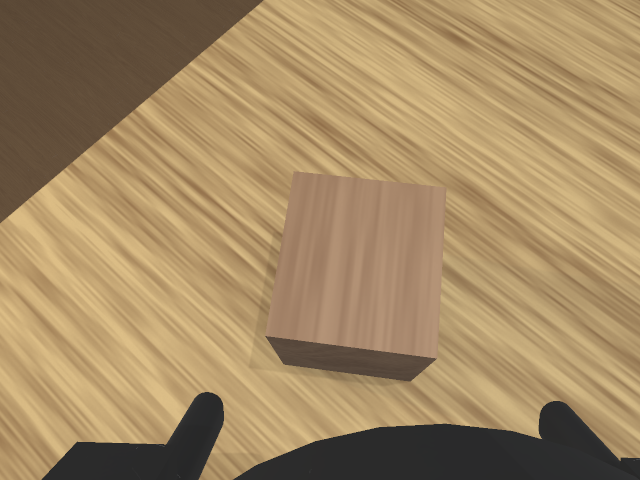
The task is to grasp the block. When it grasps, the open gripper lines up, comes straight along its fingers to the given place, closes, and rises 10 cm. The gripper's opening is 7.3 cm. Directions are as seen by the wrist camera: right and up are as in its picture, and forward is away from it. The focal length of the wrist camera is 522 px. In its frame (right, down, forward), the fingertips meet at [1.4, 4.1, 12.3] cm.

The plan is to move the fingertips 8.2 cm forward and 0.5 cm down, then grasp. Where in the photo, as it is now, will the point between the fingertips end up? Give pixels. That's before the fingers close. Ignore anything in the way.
[354, 357]

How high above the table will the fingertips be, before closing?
3.2 cm

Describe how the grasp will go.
It's held firmly, and lifts cleanly.
